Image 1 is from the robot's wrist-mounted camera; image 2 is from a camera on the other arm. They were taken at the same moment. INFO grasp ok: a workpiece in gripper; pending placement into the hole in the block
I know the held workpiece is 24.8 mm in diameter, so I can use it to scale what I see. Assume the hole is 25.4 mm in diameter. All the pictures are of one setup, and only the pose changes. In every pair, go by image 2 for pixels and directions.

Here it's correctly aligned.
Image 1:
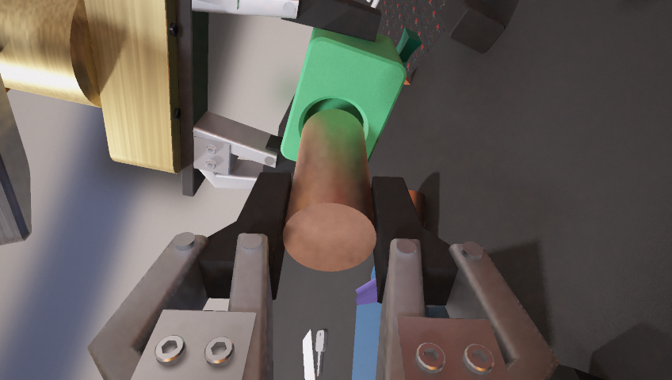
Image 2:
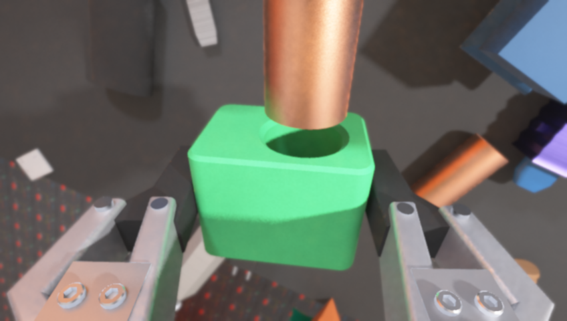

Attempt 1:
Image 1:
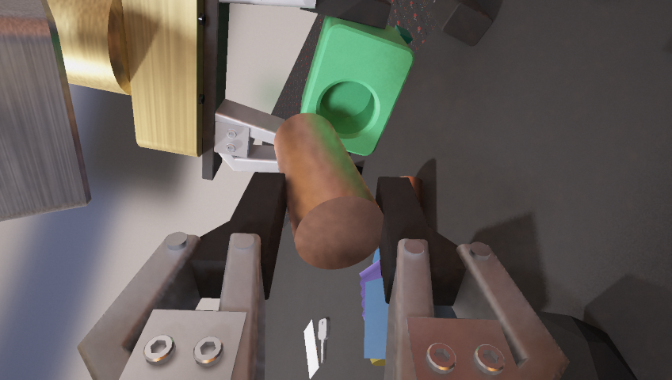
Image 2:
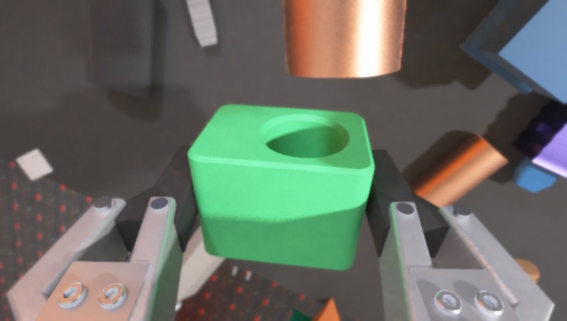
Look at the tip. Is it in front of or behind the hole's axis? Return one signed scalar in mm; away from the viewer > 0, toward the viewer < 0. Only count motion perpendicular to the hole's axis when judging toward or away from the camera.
-16.4
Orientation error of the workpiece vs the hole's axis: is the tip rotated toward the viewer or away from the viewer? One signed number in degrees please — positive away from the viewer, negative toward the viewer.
-10
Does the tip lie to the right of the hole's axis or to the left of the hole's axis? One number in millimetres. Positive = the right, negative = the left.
8.2
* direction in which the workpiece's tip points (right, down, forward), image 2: [0.05, 0.92, 0.39]

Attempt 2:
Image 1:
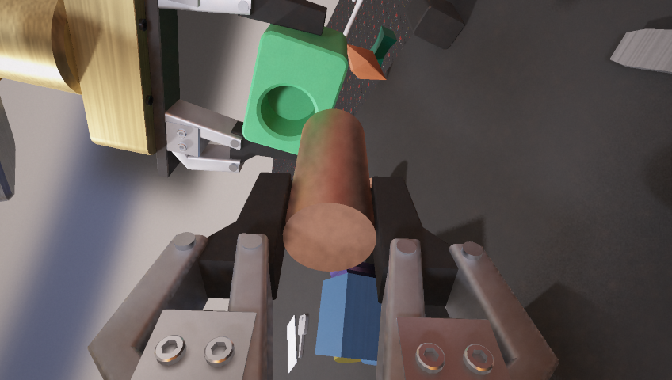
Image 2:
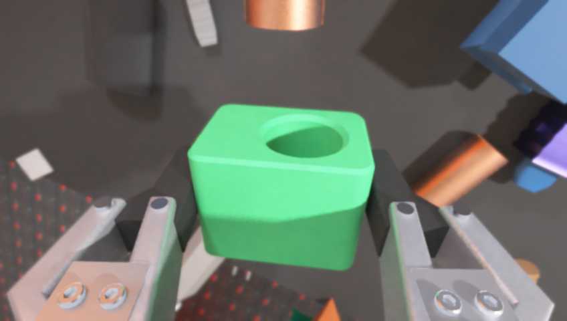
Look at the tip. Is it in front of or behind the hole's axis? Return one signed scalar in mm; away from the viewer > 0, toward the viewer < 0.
20.3
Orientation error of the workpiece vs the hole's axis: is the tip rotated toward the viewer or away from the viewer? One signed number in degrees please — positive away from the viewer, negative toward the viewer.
0
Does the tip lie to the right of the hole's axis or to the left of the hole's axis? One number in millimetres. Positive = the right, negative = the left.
-7.8
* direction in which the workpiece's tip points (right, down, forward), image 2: [-0.02, 0.83, 0.55]

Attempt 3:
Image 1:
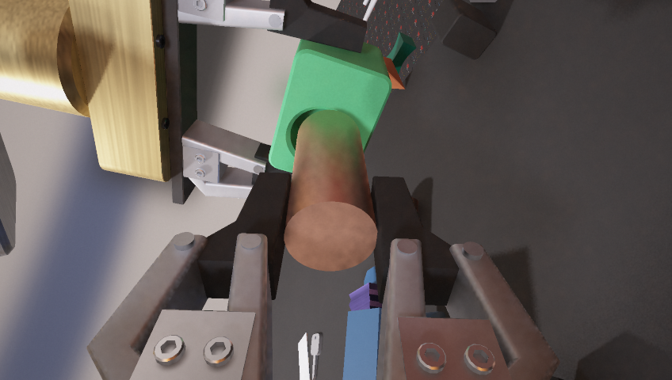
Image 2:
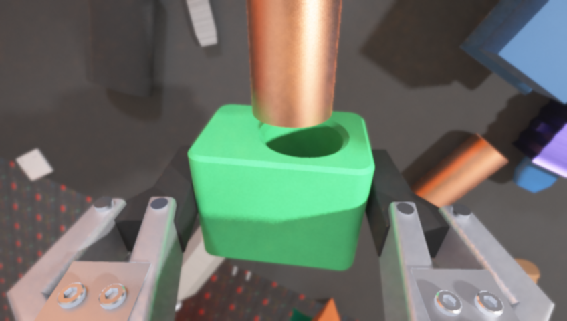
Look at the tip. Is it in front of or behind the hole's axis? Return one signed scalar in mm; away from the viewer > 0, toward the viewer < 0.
2.7
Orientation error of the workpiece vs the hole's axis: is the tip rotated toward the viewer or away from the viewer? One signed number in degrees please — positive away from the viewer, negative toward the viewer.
-2
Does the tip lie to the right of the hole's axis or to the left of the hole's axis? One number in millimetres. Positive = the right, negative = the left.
-4.1
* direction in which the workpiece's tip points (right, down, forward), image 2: [0.00, 0.85, 0.53]

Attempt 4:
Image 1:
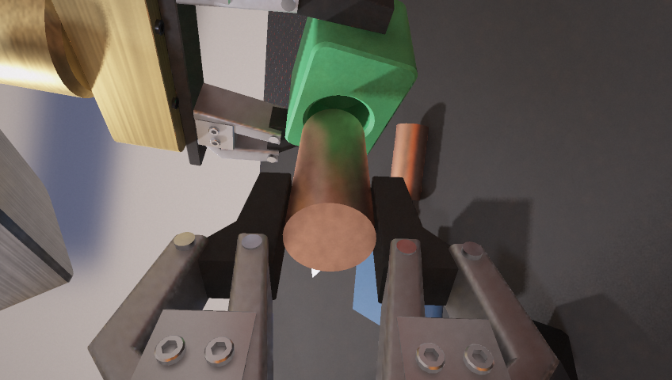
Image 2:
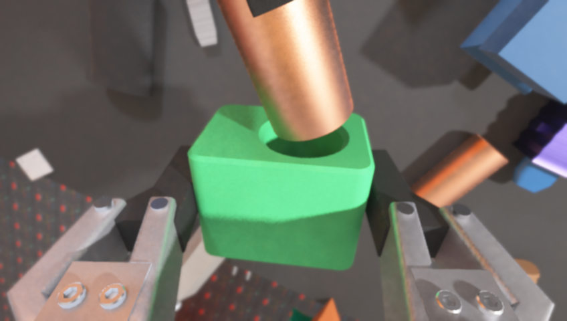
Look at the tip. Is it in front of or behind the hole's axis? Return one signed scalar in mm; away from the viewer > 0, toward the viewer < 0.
-1.6
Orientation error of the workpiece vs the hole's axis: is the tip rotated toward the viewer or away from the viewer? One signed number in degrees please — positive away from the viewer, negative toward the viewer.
7
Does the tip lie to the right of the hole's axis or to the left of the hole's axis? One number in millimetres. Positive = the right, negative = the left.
2.0
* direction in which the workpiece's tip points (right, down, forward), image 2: [0.33, 0.74, 0.58]
